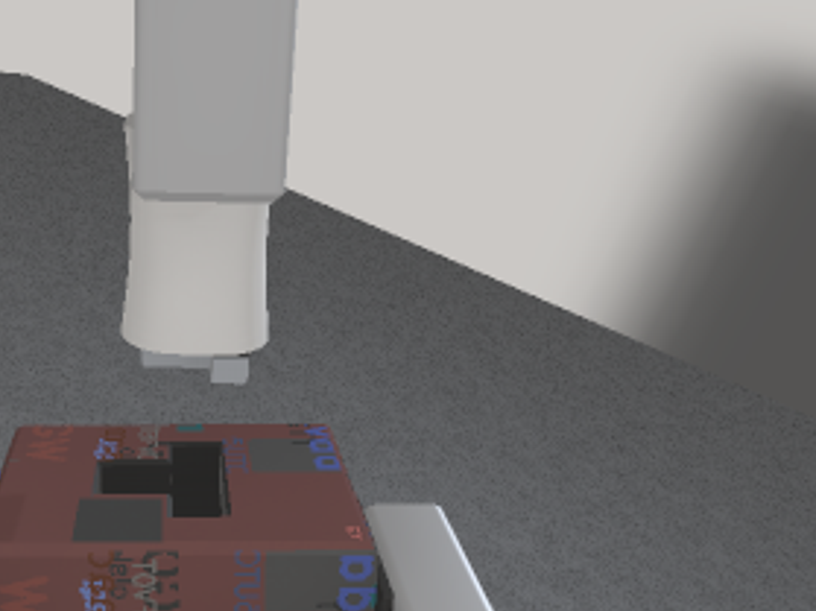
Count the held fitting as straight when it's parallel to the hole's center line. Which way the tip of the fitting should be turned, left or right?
It should be turned to the right.
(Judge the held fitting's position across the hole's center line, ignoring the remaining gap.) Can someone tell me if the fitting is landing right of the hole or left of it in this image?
It's landing right of it.
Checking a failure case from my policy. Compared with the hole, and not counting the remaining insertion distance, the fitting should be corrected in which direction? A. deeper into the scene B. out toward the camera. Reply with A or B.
B
